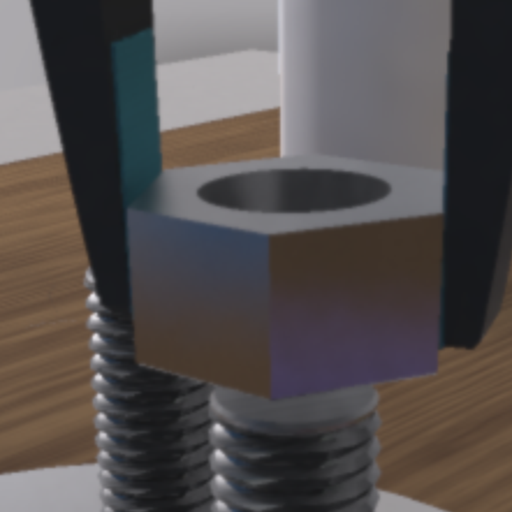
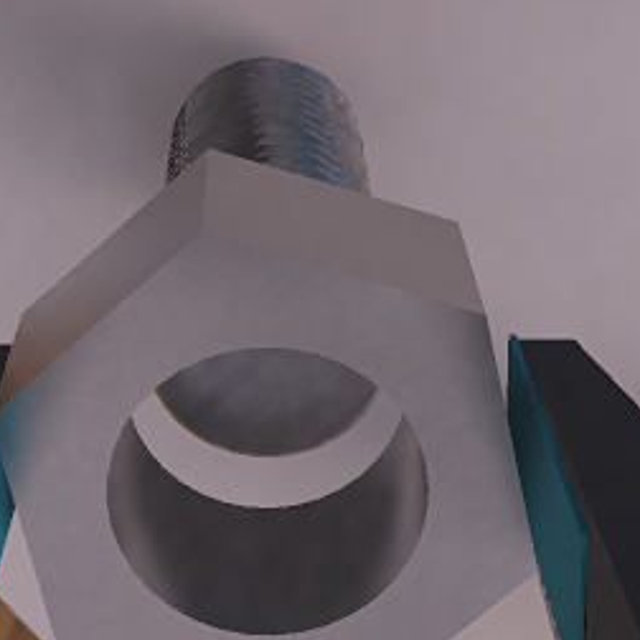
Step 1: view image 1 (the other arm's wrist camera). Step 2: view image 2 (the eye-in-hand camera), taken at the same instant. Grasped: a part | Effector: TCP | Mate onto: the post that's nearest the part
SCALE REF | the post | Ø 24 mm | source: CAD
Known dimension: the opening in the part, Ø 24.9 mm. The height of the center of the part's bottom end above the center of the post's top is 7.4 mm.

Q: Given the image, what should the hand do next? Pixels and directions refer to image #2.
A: It's lined up and straight, so guide it straight on.
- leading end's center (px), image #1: (294, 341)
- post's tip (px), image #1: (294, 392)
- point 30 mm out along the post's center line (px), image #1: (292, 171)
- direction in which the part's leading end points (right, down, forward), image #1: [0.03, 0.91, 0.42]
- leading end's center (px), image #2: (266, 381)
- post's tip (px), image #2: (268, 347)
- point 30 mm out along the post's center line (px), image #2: (270, 510)
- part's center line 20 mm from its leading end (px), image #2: (267, 492)
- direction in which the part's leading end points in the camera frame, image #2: [0.00, -0.30, 0.95]
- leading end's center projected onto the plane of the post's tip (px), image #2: (266, 347)
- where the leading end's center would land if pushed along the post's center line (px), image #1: (295, 392)
